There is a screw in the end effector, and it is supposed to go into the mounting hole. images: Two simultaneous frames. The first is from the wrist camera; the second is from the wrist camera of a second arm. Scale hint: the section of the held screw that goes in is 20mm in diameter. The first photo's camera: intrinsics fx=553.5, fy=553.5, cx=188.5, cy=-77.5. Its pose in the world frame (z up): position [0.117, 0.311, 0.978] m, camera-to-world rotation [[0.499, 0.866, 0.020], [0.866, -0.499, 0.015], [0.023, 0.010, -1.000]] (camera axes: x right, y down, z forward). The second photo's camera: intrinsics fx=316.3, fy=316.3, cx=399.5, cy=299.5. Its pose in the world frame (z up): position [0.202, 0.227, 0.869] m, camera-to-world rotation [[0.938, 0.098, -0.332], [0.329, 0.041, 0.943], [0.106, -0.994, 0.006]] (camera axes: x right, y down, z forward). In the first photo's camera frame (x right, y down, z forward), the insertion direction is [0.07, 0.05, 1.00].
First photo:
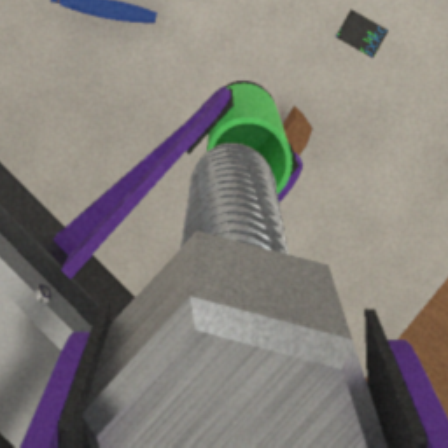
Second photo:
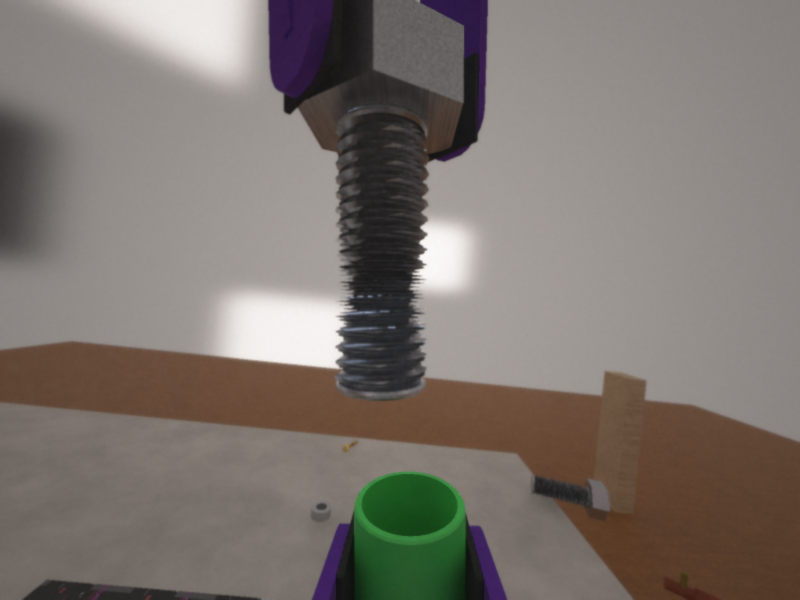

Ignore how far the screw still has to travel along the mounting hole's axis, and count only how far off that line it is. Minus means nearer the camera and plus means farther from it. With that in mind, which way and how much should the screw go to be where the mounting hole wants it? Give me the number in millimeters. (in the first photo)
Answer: +4.1 mm
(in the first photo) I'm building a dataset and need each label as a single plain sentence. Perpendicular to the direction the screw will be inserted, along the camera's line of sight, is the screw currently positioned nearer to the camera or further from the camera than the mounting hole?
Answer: It is positioned nearer to the camera.
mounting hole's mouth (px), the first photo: (248, 161)
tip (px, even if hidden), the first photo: (232, 184)
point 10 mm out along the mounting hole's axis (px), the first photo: (250, 175)
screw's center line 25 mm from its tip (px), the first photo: (234, 241)
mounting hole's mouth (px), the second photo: (409, 500)
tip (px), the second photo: (381, 387)
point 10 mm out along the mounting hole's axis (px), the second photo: (409, 454)
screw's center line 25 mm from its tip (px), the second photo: (381, 271)
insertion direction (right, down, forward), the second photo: [0.00, 1.00, 0.01]
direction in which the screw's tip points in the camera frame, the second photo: [-0.01, 1.00, 0.02]
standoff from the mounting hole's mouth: 24.8 mm
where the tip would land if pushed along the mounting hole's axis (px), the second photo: (381, 501)
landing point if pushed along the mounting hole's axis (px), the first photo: (231, 146)
